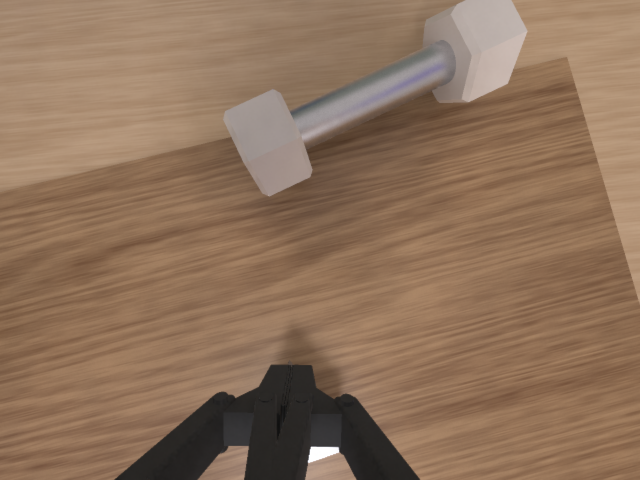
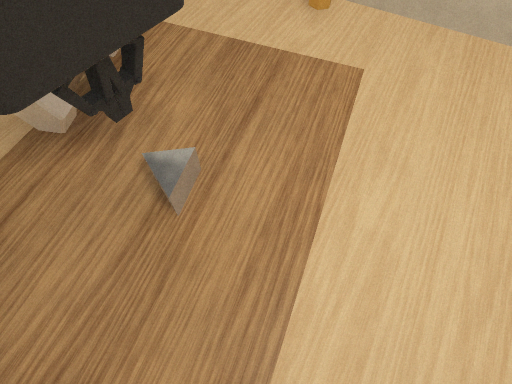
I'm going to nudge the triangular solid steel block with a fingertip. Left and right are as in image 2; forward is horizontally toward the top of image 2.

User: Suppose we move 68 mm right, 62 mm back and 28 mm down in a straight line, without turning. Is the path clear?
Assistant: Yes.
